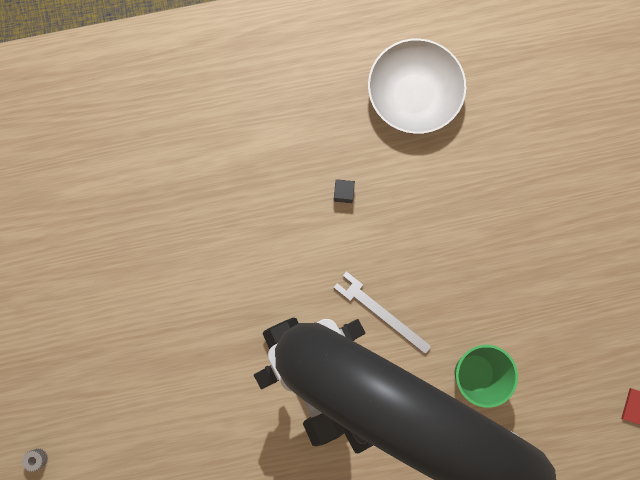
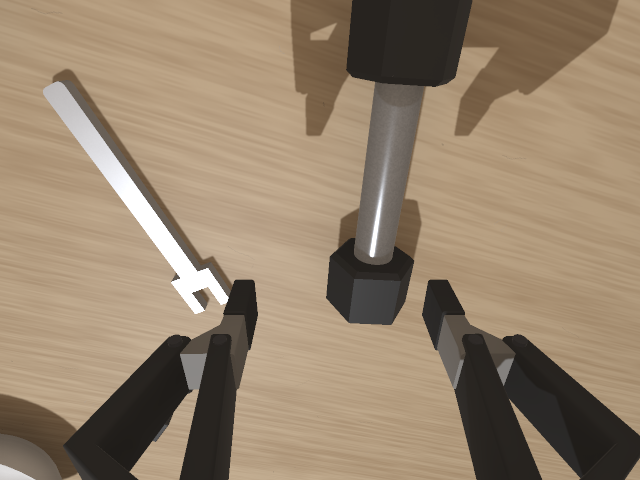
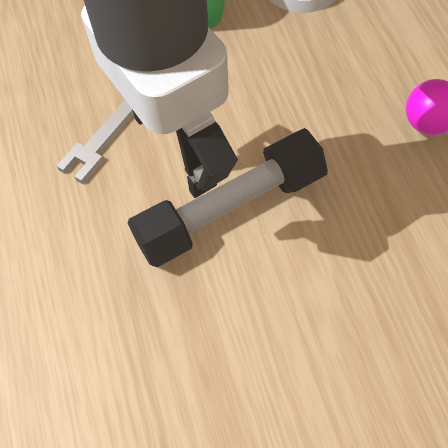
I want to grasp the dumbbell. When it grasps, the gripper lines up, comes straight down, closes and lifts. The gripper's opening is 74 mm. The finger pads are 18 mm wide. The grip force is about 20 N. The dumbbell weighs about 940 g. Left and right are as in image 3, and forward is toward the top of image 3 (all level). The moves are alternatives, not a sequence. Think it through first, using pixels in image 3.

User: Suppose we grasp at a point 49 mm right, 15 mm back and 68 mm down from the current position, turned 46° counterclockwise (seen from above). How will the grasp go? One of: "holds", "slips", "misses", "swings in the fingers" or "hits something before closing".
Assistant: Open fingertips: (196, 201) and (280, 212)
Their height above the table: 22 mm
Way in: a finger hits the dumbbell at (192, 203).
Answer: hits something before closing

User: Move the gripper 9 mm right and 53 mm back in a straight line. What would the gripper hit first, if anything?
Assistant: Path of the gripper's tip: (174, 150) to (183, 210)
Height above the table: 90 mm to 90 mm
Nothing is in the way.
Answer: Nothing

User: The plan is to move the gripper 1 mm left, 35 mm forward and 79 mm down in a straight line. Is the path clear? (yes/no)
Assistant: Path of the gripper's tip: (174, 150) to (183, 166)
Height above the table: 90 mm to 11 mm
After 60 mm, a finger hits the dumbbell at (200, 203).
Answer: no
